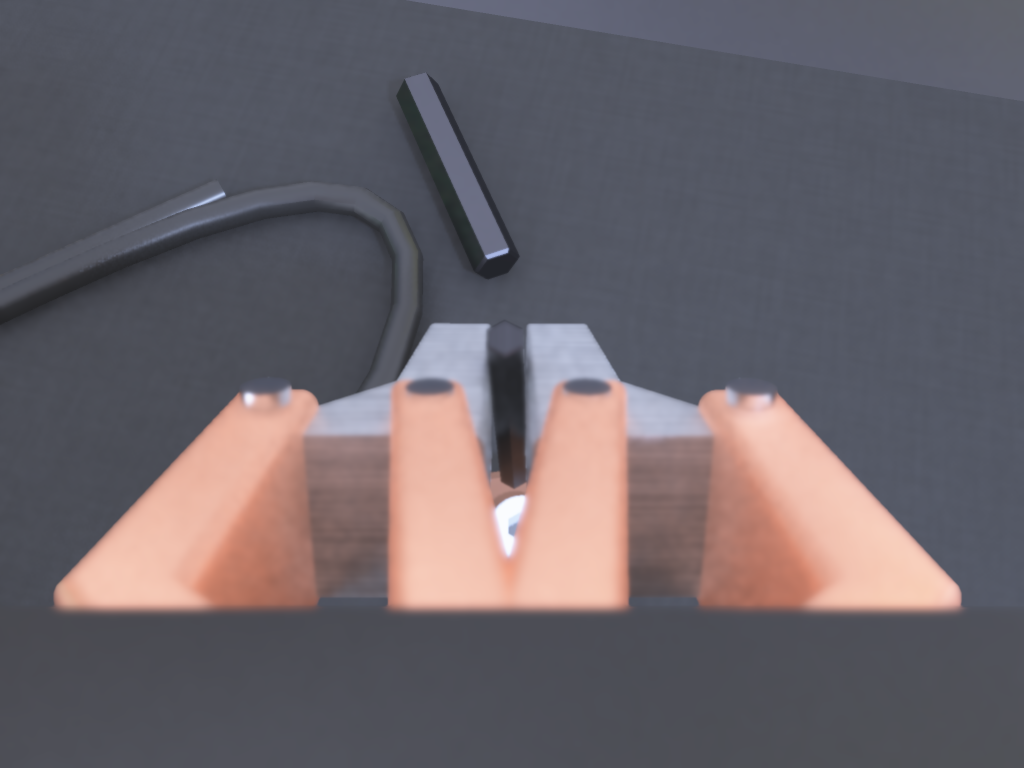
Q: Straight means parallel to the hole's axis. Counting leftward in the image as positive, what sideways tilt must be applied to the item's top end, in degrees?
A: -2°

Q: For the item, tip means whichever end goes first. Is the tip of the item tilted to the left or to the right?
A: The tip is tilted to the right.

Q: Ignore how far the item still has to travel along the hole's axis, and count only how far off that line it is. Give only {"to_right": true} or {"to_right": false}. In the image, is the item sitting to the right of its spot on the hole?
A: {"to_right": false}

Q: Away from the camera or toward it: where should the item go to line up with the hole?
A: Toward it
